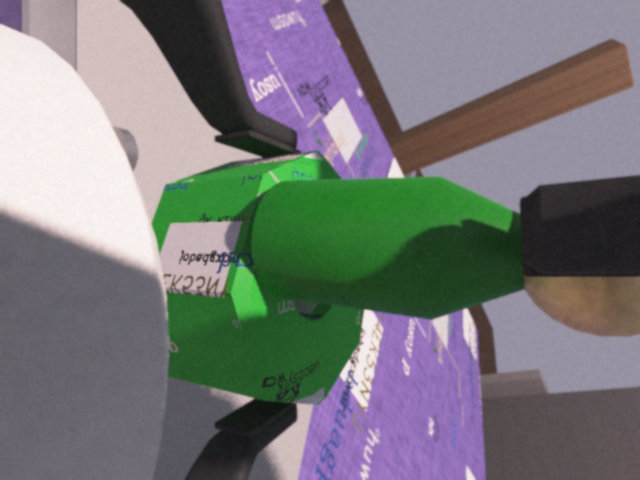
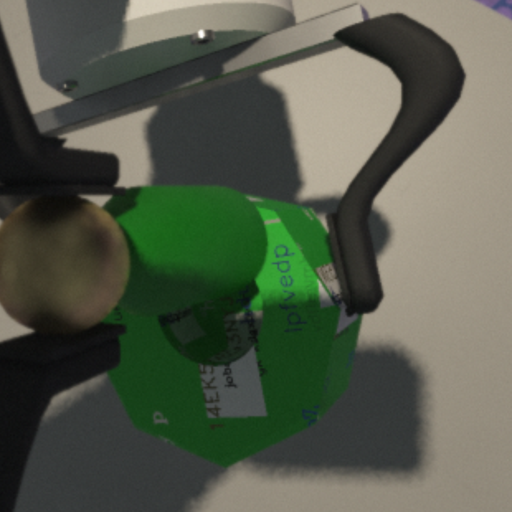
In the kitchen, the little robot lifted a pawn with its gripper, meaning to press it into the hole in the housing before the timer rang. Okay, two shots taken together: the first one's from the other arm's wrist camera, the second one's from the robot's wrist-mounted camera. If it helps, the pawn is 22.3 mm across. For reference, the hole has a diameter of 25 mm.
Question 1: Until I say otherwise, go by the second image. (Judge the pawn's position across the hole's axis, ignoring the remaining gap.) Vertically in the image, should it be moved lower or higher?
Lower
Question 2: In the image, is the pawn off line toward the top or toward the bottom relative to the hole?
Toward the top
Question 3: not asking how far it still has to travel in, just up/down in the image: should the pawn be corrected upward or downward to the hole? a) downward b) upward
a
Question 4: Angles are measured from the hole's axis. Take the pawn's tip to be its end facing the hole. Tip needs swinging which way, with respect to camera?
Away from the camera.
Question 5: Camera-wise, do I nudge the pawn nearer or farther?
farther
